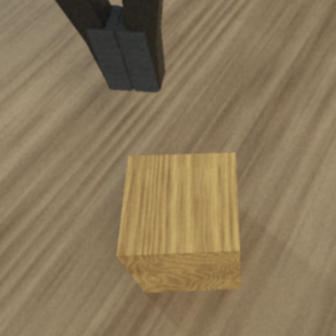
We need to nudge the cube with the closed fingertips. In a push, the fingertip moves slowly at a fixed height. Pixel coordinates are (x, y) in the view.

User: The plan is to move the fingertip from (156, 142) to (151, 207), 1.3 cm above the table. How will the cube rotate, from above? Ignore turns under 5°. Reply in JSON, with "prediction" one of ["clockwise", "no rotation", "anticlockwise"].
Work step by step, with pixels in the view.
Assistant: In the view, it goes mostly down.
The center of mass is at (187, 226). Projected to the push's height, it's at (190, 236).
The push's line passes left of the center of mass.
Pushing down, left of the center of mass, turns it counterclockwise.
Answer: {"prediction": "anticlockwise"}
